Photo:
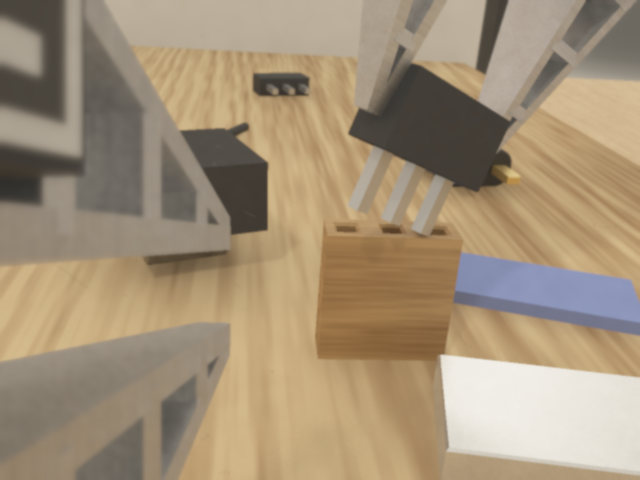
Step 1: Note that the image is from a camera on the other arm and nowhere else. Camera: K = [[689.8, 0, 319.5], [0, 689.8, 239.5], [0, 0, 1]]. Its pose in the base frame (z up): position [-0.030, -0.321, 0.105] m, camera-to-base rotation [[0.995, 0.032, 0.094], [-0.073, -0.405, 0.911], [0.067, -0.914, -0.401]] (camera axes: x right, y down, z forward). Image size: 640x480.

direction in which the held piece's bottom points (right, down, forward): [-0.40, 0.91, 0.13]
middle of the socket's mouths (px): (392, 228)

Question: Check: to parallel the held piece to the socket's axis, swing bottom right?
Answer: yes

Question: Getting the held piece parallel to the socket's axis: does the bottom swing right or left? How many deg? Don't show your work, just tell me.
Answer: right, 17°

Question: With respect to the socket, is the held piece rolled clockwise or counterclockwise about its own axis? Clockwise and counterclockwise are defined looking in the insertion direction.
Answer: counterclockwise

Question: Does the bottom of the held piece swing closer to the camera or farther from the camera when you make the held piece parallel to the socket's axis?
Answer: farther

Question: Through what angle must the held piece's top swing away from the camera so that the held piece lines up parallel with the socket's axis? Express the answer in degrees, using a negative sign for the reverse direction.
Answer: -18

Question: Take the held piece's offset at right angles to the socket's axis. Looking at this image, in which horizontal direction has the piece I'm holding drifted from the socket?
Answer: To the left.

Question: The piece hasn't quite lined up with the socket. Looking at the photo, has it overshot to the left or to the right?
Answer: It has overshot to the left.

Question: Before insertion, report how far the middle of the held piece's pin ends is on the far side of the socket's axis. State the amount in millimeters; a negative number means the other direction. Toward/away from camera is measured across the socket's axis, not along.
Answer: -10.1

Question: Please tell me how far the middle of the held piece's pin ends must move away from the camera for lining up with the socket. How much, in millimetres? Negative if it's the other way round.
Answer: 10.1

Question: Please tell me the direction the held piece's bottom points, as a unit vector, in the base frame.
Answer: [-0.35, -0.22, -0.91]

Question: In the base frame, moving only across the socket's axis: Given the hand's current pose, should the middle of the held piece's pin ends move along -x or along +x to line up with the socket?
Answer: +x

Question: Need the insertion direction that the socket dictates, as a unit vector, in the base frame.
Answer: [0.00, 0.00, -1.00]
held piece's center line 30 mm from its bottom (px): (441, 107)

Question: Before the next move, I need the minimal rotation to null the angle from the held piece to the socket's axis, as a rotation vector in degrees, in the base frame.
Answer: [13, -21, 0]
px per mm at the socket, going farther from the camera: 1.4
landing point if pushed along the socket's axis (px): (387, 243)
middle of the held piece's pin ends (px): (390, 221)
